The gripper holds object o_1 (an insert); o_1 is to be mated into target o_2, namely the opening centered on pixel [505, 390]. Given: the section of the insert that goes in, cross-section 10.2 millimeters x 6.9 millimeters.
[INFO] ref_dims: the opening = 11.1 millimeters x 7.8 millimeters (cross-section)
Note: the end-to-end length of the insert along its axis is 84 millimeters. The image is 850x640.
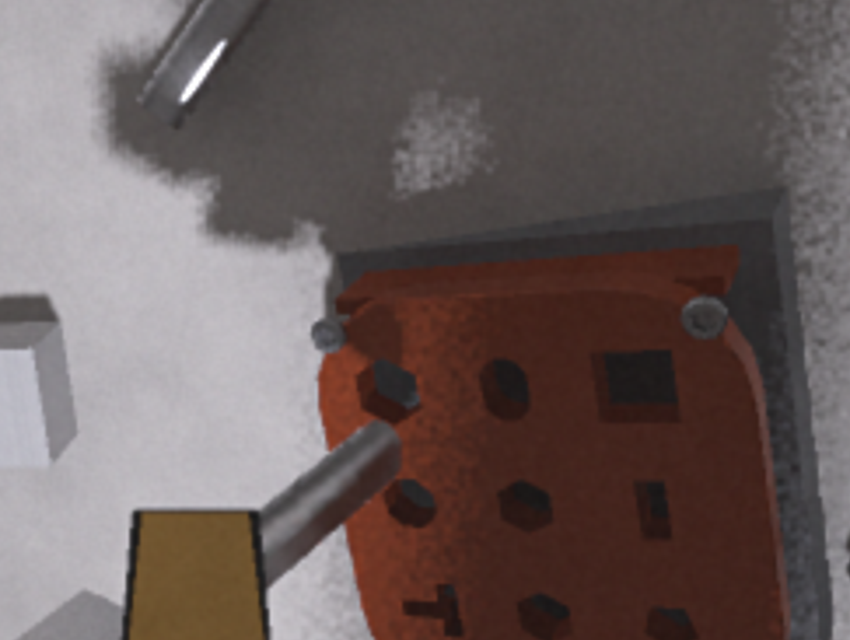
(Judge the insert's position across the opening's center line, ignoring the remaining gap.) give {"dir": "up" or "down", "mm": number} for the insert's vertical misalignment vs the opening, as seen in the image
{"dir": "down", "mm": 3}
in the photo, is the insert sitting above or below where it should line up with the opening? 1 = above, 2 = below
2
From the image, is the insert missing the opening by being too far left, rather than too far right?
Yes
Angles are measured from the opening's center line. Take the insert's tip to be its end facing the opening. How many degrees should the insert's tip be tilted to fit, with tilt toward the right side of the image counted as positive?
-9°
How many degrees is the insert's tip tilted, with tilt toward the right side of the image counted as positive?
9°
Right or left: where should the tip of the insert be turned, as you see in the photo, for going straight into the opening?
left
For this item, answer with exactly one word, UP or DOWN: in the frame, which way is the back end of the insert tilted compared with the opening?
DOWN
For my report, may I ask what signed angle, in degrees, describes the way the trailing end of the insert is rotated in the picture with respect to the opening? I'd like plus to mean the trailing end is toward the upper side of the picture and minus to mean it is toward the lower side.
-3°
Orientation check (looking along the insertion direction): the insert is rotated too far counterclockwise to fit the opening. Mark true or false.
False
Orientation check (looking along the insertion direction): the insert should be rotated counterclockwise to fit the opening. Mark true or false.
True
